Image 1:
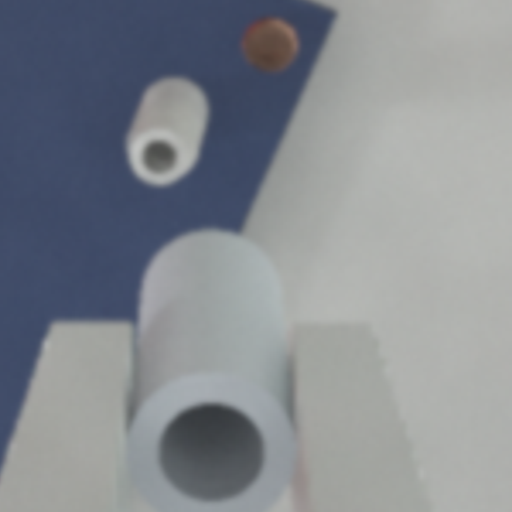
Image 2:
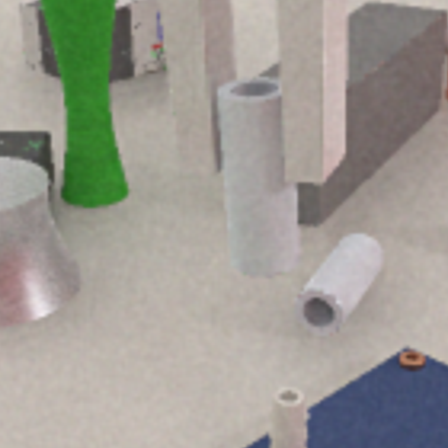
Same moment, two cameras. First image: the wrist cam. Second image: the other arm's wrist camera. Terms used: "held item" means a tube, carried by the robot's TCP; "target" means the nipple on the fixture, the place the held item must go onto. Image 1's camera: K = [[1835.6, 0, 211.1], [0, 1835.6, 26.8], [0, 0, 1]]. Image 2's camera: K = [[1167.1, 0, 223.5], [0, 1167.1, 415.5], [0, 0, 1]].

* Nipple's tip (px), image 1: x=159, y=156
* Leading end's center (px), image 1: x=211, y=295
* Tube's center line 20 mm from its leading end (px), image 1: x=211, y=389
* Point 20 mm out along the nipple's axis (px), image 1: x=137, y=220
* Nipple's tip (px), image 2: x=289, y=396
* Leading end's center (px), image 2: x=265, y=262
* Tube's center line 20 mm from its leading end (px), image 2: x=258, y=153
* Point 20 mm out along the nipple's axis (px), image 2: x=290, y=300
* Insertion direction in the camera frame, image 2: [0.02, 0.82, 0.57]
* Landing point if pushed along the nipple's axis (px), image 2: x=264, y=373
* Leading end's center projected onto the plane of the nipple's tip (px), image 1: x=227, y=211
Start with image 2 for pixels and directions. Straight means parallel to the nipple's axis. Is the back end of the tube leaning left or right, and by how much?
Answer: Left, 4°
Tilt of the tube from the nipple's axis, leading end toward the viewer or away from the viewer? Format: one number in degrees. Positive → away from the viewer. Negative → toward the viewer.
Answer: -1
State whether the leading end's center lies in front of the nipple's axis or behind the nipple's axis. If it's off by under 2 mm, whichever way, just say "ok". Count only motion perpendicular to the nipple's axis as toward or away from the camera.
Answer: Behind
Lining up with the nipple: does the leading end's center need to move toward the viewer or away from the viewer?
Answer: Toward
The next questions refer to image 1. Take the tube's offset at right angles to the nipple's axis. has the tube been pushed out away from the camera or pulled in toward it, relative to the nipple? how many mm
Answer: pushed out away from the camera, 4 mm
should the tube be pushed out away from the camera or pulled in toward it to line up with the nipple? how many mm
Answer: pulled in toward the camera, 4 mm
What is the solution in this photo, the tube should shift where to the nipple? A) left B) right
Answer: A
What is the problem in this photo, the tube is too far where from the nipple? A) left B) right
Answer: B
